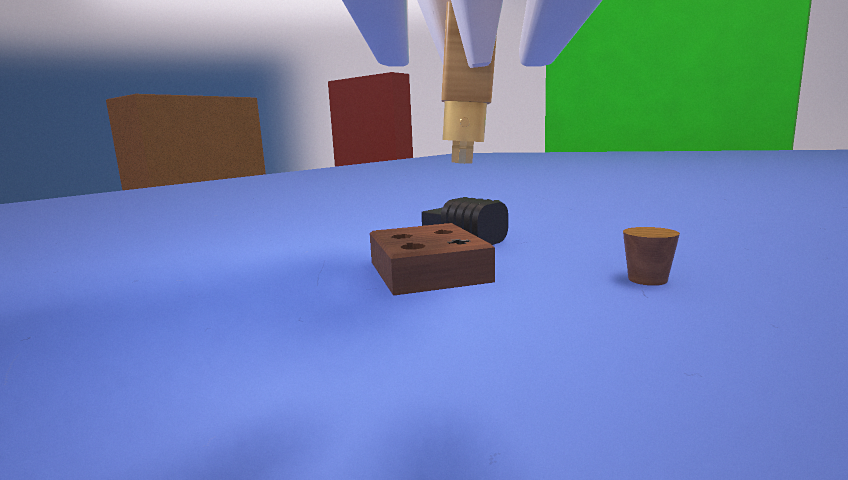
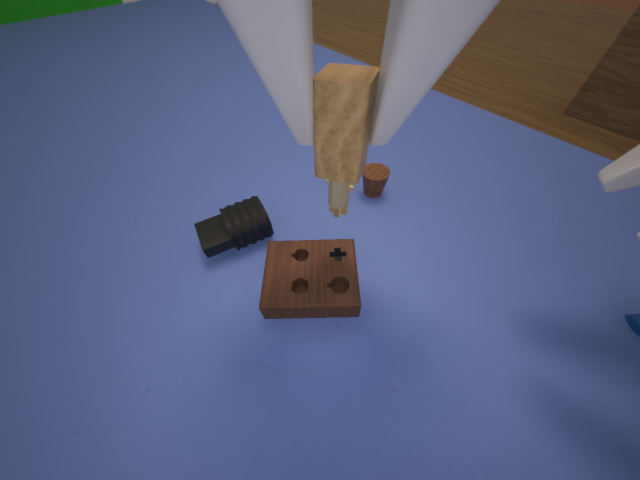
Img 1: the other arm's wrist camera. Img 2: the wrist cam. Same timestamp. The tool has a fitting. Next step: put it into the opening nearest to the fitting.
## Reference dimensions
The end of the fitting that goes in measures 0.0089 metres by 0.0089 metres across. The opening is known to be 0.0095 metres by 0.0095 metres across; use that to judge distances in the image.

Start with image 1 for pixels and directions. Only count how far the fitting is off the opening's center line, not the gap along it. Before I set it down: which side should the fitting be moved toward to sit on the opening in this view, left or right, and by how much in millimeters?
Left, 2.1 millimeters
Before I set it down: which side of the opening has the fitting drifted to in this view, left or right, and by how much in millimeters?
Right, 2.1 millimeters
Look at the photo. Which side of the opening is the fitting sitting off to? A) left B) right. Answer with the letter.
B
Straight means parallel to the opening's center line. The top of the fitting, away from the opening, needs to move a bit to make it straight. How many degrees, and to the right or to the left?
5° to the left
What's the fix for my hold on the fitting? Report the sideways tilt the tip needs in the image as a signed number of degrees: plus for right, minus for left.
5°
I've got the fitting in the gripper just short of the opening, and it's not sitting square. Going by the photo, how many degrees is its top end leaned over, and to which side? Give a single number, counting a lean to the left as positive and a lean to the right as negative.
-5°
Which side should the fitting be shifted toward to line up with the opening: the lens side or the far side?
the lens side
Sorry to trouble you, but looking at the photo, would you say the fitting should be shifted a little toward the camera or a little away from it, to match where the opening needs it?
toward
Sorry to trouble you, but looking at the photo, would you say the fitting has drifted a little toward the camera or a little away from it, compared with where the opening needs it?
away
